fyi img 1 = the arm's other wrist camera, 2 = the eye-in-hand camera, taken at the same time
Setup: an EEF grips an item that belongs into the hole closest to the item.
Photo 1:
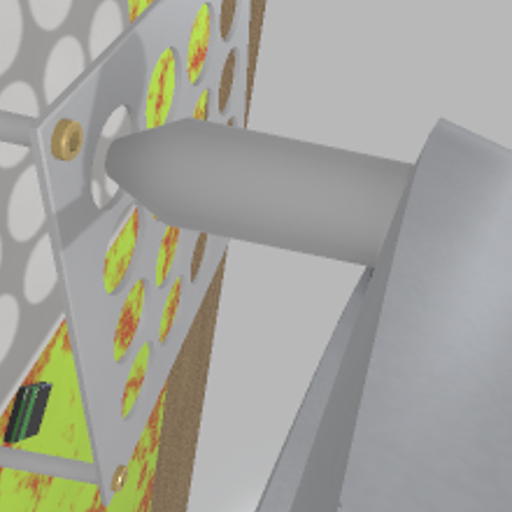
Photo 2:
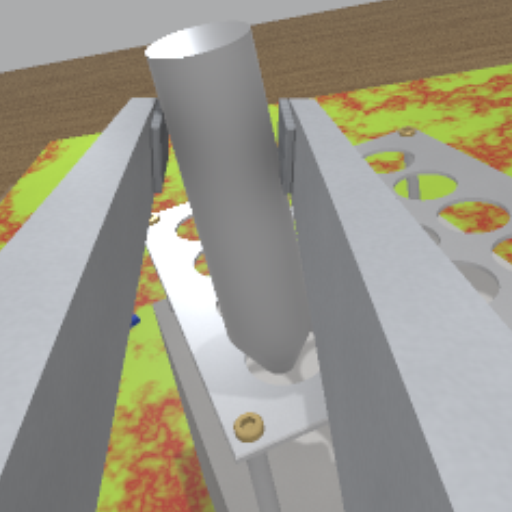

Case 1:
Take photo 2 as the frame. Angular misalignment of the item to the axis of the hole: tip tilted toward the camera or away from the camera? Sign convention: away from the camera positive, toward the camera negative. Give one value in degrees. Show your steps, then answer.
Tip at (280, 362)
50 mm back along its center line: (236, 189)
If it were straight, that would be at (241, 185)
The difference has a component of 2.8 px toward the camera
At about 2.07 px/mm, that's 2.8 / 2.07 = 1.4 mm
Its tail end leans asin(1.4 / 50) = 2° that way, so its tip points away from the camera
Answer: 2
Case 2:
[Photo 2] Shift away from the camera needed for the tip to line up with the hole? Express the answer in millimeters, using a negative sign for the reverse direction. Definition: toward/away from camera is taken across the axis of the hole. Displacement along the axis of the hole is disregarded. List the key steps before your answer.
Photo 2: tip at (280, 362), hole at (286, 352)
Photo 1: tip at (114, 158), hole at (117, 158)
Let g be the gap along the axis, d the offset away from photo 2's camera, and s the offset to the right in photo 2
s ≈ -2.1 mm
In photo 2 it looks -1.9 mm out along the axis: 0.75 g + 0.66 d + 0.01 s = -1.9
In photo 1 it looks -0.4 mm out along the axis: 0.94 g + 0.32 d + 0.16 s = -0.4
Solving: g = 1.5 mm, d = -4.5 mm
Answer: 4.5
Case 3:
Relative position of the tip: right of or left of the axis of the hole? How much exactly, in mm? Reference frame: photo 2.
left, 2.1 mm
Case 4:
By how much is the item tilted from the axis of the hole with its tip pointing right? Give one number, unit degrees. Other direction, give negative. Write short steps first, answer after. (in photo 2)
Tip at (280, 362)
50 mm back along its center line: (236, 189)
If it were straight, that would be at (241, 185)
The difference has a component of 6.1 px left
At about 4.54 px/mm, that's 6.1 / 4.54 = 1.3 mm
Its tail end leans asin(1.3 / 50) = 1° that way, so its tip points right
Answer: 1
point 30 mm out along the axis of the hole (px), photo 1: (265, 190)
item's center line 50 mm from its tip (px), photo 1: (368, 210)
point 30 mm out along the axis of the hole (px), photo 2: (265, 254)
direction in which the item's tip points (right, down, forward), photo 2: [0.23, 0.90, 0.38]
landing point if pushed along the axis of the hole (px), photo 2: (281, 366)
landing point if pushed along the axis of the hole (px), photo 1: (107, 156)
